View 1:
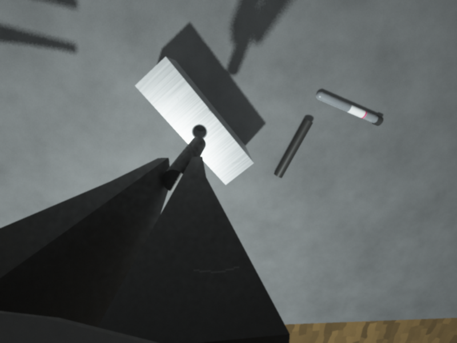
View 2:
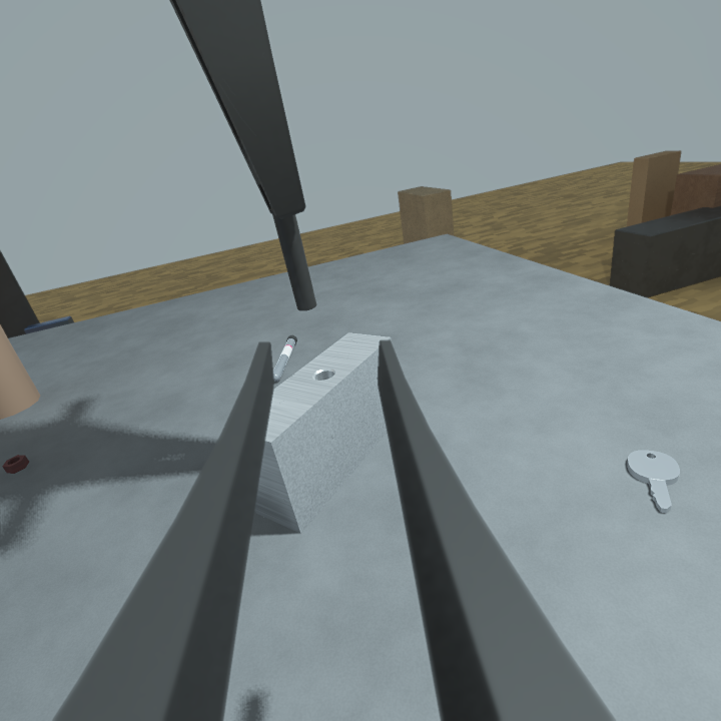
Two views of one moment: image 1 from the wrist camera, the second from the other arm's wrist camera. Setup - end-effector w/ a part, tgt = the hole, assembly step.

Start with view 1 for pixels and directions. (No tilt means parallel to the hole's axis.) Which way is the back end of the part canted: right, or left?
It's canted left.
